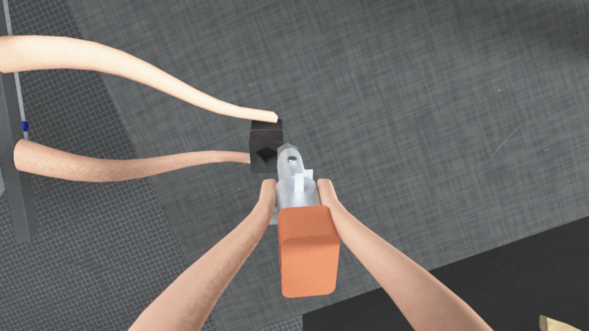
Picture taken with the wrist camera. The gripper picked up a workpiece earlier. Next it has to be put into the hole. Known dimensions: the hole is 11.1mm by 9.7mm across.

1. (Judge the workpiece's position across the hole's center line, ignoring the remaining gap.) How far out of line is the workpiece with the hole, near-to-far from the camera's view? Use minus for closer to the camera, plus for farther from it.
-5.3 mm
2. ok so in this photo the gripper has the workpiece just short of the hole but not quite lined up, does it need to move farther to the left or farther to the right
farther to the left
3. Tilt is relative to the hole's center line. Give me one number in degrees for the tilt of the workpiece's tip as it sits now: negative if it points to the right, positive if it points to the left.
+3°
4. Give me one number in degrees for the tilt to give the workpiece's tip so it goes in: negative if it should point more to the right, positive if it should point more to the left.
-3°
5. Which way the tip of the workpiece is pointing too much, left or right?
It points too much to the left.
